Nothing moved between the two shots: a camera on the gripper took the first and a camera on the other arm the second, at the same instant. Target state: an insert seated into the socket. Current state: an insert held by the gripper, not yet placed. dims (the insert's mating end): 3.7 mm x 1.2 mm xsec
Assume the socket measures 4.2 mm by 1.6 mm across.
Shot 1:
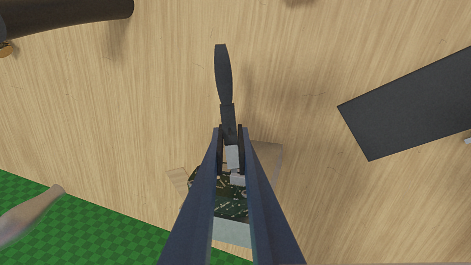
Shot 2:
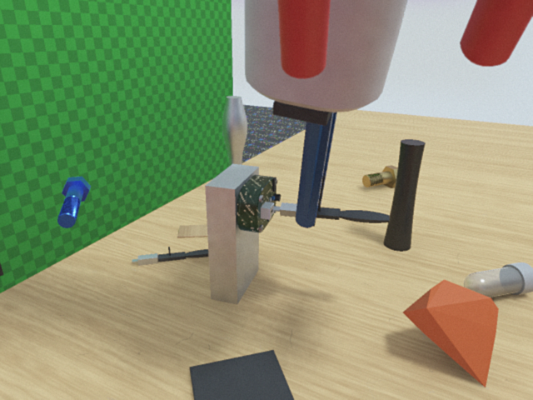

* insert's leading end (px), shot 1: [234, 172]
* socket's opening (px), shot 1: [240, 172]
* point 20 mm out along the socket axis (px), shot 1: [238, 143]
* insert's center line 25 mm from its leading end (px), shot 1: [230, 136]
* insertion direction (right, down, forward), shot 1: [0.04, 0.87, 0.49]
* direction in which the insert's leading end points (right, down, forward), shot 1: [0.09, 0.86, 0.51]
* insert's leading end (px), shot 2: [273, 208]
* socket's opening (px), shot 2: [271, 211]
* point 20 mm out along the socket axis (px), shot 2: [301, 215]
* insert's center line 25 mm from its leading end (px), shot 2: [310, 211]
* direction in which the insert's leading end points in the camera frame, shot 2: [-0.96, -0.08, 0.26]
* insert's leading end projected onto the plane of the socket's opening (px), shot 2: [273, 208]
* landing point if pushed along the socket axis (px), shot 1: [234, 172]
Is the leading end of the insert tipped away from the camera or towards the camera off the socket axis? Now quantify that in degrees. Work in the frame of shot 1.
away, 1.3 deg
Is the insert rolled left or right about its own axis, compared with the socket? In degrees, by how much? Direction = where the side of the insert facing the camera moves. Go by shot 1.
Unclear from this view: probably between 26.0 deg left and 31.0 deg right. I'd look again from closer, or from another side.
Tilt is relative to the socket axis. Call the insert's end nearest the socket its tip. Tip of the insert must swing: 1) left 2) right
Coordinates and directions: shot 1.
1
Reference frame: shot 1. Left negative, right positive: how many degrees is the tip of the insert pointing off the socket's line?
2.5°
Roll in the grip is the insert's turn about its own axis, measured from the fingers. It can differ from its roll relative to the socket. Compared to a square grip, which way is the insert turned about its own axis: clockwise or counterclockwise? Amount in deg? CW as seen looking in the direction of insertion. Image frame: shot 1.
Unclear from this view: probably between 13.0 deg clockwise and 43.0 deg counterclockwise. A closer look or another angle would help.
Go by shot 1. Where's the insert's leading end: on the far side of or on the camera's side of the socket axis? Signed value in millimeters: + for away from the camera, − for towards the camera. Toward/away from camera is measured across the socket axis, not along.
0.7
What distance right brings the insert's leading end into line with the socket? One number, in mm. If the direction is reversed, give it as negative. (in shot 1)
3.4
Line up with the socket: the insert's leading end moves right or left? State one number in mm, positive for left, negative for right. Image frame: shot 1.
-3.4
